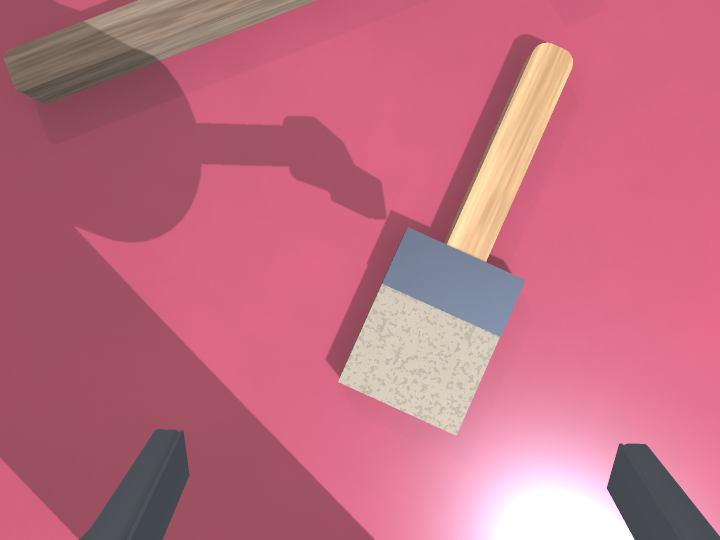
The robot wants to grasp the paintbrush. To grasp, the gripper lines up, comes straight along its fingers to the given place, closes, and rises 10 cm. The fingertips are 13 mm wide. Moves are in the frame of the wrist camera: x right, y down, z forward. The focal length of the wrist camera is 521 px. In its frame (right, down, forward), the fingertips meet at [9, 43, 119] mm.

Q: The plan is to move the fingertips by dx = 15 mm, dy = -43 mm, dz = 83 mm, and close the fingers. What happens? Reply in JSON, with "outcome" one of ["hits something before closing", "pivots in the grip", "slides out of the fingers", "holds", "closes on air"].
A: {"outcome": "closes on air"}
